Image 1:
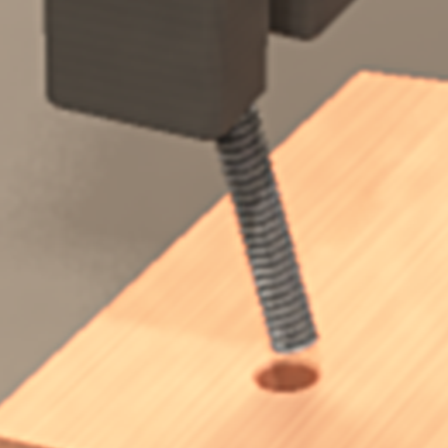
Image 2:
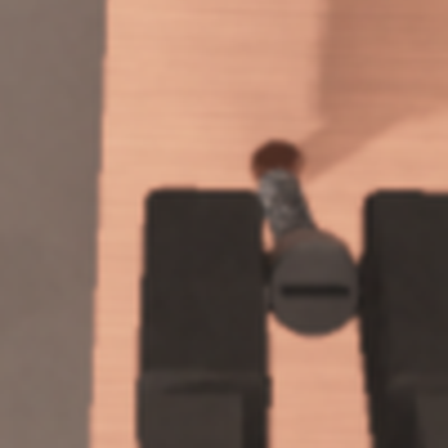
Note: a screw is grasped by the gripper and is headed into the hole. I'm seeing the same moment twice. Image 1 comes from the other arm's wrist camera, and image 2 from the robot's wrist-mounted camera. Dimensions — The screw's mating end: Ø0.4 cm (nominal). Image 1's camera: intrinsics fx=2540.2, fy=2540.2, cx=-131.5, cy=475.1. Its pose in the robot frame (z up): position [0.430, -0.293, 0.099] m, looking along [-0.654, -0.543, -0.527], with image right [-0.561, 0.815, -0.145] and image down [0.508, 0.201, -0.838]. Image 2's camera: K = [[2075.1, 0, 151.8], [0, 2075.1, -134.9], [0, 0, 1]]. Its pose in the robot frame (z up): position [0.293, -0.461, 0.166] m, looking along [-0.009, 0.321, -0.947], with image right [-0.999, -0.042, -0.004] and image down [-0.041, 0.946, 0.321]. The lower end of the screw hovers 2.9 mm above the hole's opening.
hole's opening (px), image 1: (287, 374)
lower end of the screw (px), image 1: (295, 344)
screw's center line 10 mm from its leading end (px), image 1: (263, 226)
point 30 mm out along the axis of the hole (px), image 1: (262, 14)
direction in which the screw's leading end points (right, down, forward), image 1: [0.31, 0.87, 0.38]
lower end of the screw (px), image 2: (279, 189)
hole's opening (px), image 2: (277, 165)
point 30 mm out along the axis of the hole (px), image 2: (298, 344)
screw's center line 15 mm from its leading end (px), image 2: (296, 236)
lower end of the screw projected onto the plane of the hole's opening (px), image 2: (277, 174)
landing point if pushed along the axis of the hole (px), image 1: (297, 376)

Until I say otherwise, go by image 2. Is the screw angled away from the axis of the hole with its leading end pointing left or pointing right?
left

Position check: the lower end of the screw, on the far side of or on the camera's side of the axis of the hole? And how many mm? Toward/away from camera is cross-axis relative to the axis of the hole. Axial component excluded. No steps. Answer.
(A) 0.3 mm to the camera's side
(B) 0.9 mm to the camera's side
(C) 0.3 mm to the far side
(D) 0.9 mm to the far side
D

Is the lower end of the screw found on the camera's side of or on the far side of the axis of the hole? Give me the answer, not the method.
far side

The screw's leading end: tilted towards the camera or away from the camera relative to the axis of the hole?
away

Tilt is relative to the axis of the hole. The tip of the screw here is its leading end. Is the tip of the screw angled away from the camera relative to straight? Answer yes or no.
yes
